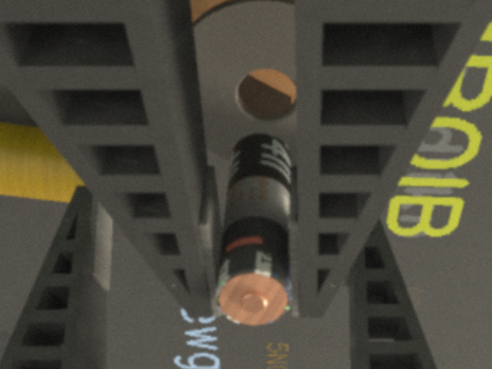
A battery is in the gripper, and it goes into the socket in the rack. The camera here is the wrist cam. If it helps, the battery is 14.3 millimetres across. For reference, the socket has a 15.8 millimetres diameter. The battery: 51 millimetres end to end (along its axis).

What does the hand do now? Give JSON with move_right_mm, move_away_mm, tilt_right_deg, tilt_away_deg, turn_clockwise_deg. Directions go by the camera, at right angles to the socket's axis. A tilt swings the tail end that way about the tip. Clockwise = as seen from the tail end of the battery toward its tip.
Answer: {"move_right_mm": 0.6, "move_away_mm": 3.5, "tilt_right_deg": 0, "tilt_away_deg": 8, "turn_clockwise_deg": 0}
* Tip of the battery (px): [261, 159]
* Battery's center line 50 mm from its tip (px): [253, 300]
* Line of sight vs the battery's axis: 31°
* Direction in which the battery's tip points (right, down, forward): [-0.01, -0.70, 0.71]

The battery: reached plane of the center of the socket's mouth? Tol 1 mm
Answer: No
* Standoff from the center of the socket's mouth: 30.1 mm
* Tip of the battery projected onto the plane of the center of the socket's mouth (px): [265, 84]
